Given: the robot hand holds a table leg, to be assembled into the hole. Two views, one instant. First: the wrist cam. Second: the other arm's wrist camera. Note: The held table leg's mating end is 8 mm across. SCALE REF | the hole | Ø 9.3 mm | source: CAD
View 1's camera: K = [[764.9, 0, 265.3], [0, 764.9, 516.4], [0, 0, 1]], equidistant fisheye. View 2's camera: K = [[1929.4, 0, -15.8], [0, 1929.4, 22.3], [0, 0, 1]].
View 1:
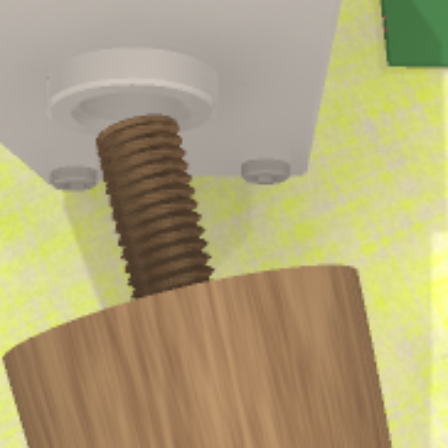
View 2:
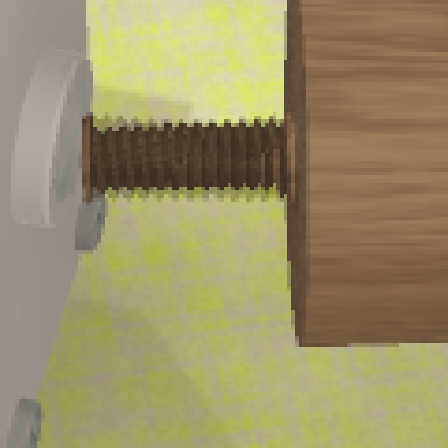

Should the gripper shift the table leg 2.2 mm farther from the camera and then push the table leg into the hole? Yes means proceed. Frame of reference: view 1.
No. That move goes the wrong way. Tilt the table leg's tail end 13 deg left and 3 deg farther from the camera, pivoting on its tip. Move the table leg 2.2 mm closer to the camera. Then slide it straight in.
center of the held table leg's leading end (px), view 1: [136, 131]
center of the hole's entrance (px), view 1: [131, 113]
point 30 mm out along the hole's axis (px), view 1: [129, 446]
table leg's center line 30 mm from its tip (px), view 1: [212, 445]
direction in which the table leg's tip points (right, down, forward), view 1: [-0.24, -0.96, -0.16]
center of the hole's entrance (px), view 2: [71, 141]
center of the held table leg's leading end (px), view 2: [84, 158]
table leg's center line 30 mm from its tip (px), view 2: [437, 156]
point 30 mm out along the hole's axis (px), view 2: [425, 210]
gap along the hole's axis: 1.0 mm
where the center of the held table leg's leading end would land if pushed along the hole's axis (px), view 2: [72, 156]
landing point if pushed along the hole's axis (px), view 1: [136, 121]

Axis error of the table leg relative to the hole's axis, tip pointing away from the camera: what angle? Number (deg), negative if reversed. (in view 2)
-7

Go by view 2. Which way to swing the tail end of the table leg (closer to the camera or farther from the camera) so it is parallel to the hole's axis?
closer
